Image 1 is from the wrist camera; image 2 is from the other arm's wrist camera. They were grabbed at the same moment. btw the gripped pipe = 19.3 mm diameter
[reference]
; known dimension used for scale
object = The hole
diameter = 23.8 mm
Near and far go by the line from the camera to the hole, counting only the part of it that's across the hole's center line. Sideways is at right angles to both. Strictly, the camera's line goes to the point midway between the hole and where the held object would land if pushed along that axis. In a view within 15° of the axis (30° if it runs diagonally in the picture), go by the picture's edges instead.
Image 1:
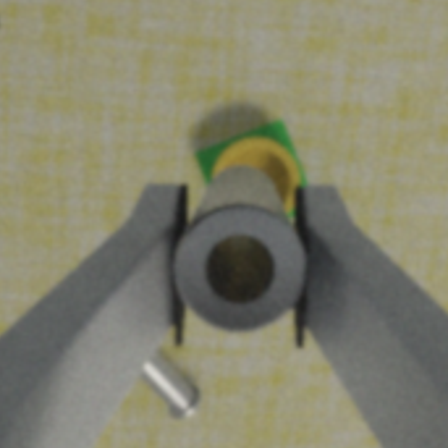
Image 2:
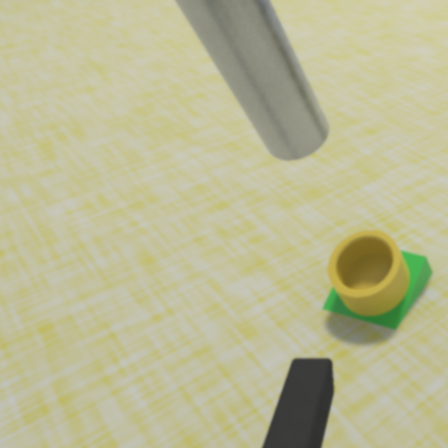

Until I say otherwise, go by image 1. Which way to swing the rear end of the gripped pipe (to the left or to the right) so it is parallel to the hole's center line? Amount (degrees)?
0°

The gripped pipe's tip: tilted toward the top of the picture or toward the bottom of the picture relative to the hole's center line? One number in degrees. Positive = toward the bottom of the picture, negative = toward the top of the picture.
0

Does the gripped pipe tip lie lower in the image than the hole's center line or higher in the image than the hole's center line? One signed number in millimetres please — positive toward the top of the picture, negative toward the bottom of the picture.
1

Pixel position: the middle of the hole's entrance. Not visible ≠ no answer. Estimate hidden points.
(256, 182)

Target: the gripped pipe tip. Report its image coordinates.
(240, 201)

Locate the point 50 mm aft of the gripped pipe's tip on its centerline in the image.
(240, 220)

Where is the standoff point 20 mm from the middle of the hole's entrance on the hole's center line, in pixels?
(257, 186)

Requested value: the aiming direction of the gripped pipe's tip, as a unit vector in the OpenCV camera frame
[0.02, -0.03, 1.00]

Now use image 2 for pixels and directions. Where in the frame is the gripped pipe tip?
(297, 134)

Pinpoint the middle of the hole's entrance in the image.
(363, 262)

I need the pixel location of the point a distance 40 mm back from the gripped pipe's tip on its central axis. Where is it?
(241, 31)

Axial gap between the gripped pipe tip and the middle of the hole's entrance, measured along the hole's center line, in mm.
85 mm

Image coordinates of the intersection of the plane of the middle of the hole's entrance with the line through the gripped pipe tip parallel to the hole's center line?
(371, 270)

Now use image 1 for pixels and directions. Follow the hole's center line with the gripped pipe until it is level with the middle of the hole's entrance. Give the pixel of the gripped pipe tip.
(241, 181)

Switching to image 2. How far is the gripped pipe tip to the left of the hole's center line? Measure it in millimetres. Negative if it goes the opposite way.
-1

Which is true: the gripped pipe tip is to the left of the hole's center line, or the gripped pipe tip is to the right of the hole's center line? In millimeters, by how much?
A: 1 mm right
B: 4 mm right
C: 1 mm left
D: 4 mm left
A
